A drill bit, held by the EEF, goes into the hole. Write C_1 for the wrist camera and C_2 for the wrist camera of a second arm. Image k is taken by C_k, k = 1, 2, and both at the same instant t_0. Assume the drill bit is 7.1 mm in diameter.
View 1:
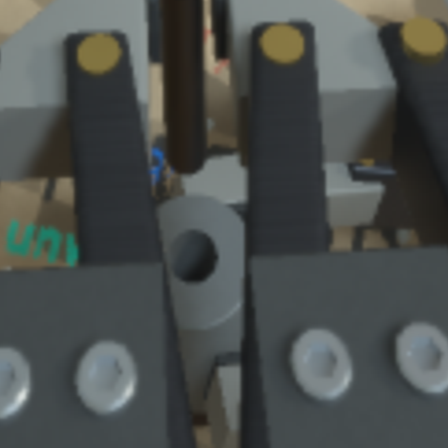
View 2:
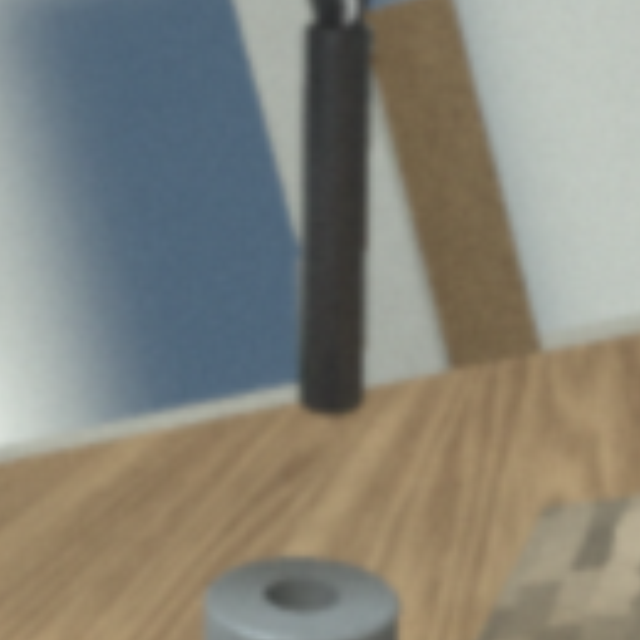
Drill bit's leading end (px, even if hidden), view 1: (186, 156)
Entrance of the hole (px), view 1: (193, 256)
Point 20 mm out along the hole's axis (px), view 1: (187, 177)
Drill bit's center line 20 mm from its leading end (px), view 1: (183, 70)
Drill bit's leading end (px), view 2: (330, 407)
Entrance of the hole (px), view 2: (302, 594)
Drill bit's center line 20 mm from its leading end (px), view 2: (334, 220)
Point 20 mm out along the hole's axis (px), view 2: (305, 417)
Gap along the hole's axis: 21.2 mm
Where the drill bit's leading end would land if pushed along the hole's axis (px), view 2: (326, 596)
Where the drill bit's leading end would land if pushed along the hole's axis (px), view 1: (192, 239)
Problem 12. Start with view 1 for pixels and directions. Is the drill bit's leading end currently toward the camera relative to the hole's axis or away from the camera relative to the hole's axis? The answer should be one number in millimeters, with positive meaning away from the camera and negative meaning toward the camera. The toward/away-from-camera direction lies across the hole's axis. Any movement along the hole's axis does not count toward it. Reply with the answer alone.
2.6
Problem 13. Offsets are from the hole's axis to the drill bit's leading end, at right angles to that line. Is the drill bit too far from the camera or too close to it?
Too far from the camera, by 2.6 mm.
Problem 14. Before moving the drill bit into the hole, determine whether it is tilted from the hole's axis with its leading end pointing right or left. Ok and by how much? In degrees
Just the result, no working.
Left, 1.4°
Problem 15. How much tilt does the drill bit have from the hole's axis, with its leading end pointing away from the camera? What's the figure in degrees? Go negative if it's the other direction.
0.1
